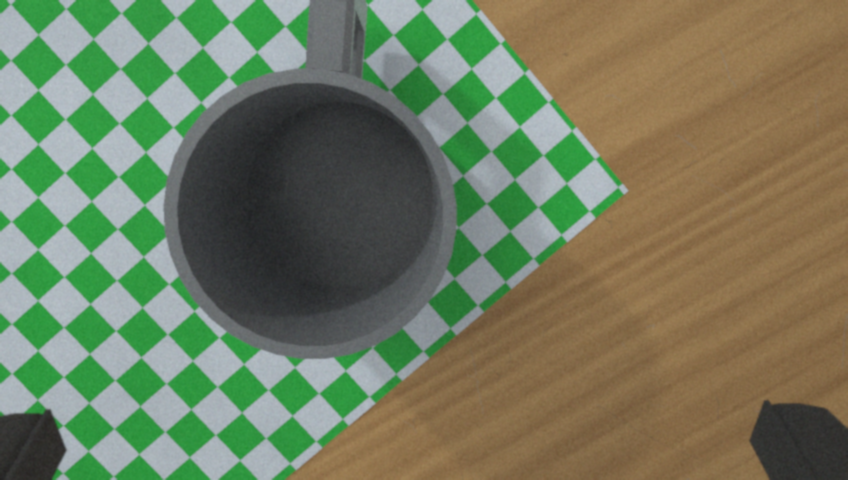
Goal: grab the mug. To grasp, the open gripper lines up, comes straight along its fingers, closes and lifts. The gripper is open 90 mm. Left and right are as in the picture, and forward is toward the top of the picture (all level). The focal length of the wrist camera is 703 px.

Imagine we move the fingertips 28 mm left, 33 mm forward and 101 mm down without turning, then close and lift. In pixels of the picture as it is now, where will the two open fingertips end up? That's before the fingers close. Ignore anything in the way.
[131, 156] and [472, 154]

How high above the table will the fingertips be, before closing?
76 mm

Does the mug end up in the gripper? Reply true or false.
true

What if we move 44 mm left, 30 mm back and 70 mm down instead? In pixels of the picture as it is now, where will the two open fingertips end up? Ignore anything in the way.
[23, 434] and [413, 429]

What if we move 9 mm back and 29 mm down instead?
[147, 411] and [669, 405]

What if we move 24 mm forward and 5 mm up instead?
[23, 246] and [789, 240]

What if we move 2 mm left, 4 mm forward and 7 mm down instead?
[67, 380] and [721, 373]
